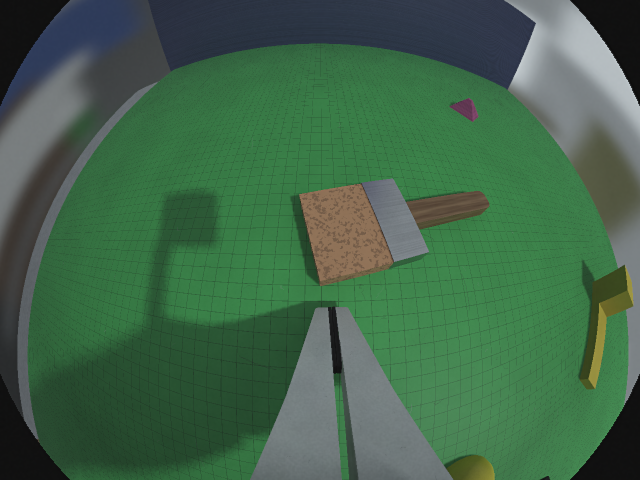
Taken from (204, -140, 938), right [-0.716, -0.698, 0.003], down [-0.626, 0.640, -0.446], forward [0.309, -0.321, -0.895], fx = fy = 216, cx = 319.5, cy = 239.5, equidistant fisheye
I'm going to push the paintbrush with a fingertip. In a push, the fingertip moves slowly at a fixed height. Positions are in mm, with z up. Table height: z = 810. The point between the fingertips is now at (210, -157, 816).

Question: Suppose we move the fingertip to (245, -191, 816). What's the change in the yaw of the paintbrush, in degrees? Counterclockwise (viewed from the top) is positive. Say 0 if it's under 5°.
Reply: -17

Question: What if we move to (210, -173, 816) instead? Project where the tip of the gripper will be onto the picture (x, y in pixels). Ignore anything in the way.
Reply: (350, 290)
